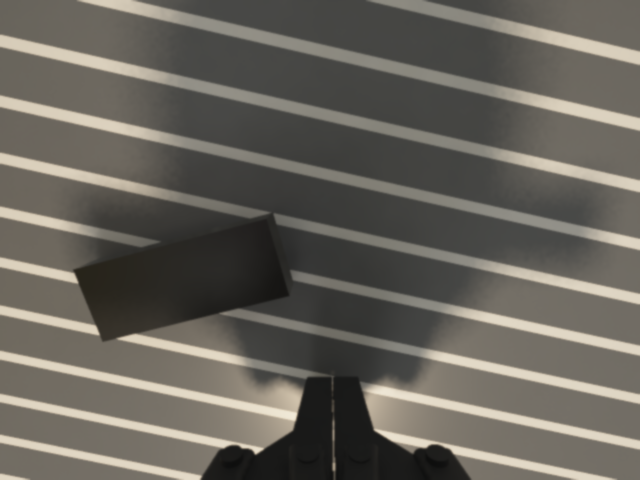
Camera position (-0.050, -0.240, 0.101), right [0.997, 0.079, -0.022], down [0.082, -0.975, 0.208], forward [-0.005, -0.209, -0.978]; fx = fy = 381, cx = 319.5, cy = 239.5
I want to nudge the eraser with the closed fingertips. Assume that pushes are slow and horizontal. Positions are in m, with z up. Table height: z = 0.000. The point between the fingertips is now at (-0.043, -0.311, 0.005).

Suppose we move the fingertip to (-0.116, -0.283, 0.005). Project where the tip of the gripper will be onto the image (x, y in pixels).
(73, 301)

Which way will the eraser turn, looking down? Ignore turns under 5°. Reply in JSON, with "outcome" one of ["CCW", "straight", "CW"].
{"outcome": "CW"}

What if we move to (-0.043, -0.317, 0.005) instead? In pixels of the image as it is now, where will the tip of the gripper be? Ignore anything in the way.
(331, 431)

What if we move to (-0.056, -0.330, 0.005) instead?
(284, 466)
